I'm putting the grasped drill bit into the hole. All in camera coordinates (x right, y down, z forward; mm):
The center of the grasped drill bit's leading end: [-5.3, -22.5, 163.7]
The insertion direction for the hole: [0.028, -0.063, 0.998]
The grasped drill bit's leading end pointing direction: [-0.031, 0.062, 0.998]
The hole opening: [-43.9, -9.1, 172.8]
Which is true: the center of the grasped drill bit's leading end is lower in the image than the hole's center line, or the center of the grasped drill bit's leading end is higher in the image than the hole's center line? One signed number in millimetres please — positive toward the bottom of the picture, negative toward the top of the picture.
-13.9
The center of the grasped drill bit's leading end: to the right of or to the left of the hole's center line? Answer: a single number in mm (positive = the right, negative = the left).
38.8
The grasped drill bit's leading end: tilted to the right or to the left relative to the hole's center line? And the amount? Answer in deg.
Left, 3 deg
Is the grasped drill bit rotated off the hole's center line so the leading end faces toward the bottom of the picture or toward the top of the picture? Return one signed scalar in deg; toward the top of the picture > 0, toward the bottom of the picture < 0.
-7
